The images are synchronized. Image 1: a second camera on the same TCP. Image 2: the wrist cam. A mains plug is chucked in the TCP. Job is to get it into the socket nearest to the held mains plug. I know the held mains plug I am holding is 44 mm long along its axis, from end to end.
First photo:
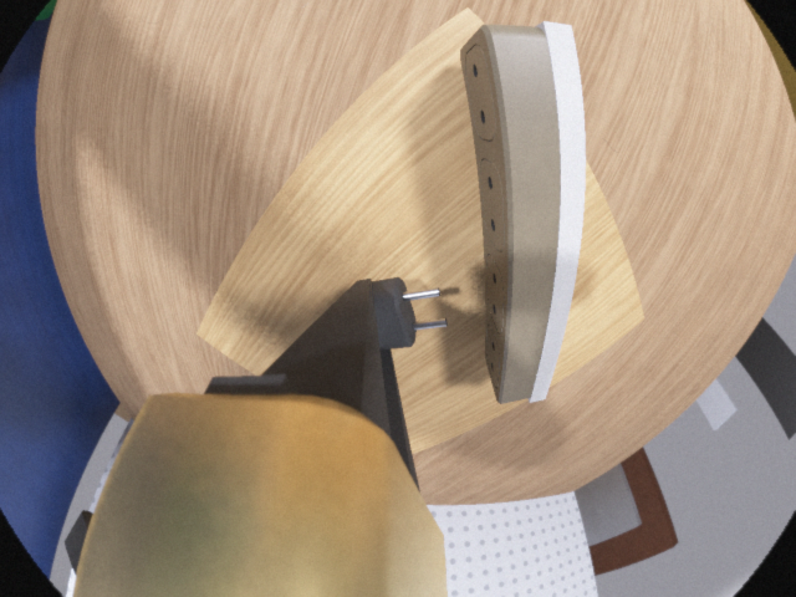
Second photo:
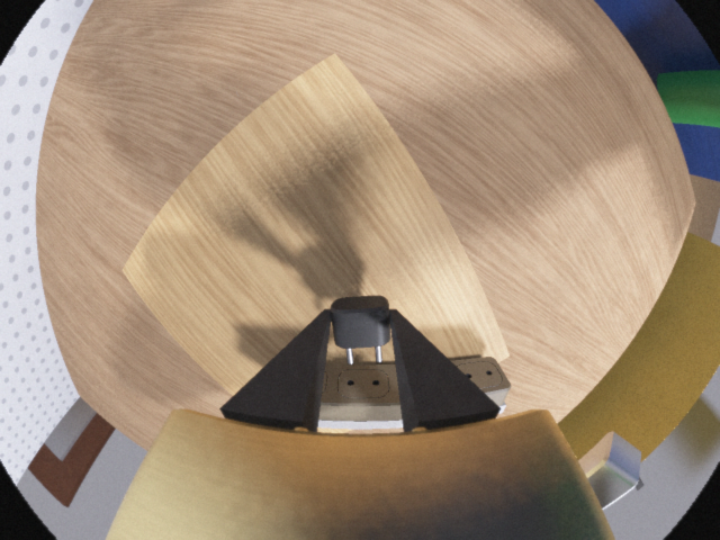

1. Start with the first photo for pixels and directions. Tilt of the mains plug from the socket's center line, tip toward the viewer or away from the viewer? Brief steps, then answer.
If it were straight, the mains plug would be seen about 88° from end-on
It's seen about 97° from end-on
Its tail end leans 97 - 88 = 9° away from the viewer, so its tip points toward the viewer
Answer: Toward

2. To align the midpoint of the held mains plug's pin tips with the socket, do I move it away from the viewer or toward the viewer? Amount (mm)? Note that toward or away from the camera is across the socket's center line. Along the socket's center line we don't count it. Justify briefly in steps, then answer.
The first photo: tip at [443, 307], socket at [494, 294]
The second photo: tip at [364, 361], socket at [363, 382]
Let g be the gap along the axis, d the offset away from the first photo's camera, and s the offset downward in the first photo
s ≈ 2.2 mm
In the first photo it looks 25.1 mm out along the axis: 0.97 g + 0.22 d = 25.1
In the second photo it looks 0.8 mm across the axis (right is positive): -0.62 d - 0.79 s = 0.8
Solving: g = 26.8 mm, d = -4.1 mm
Answer: 4.1 mm away

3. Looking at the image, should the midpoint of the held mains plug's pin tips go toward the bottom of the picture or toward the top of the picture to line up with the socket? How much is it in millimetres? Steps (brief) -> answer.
Tip at [443, 307], socket at [494, 294]
Gap along the axis ≈ 26.7 mm
Pushed straight in, it lands at [497, 298]
Its miss has a component of 4.4 px toward the bottom of the picture
Scale that way ≈ 2.03 px/mm
Offset = 4.4 / 2.03 = 2.2 mm
Answer: 2.2 mm up
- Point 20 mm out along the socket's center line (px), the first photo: [455, 300]
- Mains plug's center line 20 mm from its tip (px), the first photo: [403, 312]
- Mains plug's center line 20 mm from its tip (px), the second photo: [362, 336]
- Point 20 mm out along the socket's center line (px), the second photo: [363, 364]
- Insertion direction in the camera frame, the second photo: [0.00, 0.94, 0.35]
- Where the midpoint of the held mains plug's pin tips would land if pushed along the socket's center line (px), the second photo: [364, 387]

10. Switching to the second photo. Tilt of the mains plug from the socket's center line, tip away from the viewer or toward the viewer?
Toward

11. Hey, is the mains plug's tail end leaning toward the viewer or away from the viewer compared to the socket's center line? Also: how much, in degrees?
7° away

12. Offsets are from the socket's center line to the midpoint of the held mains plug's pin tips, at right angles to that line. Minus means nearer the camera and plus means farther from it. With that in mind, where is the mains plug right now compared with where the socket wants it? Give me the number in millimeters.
-4.6 mm

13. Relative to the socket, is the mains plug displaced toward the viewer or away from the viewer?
Toward the viewer
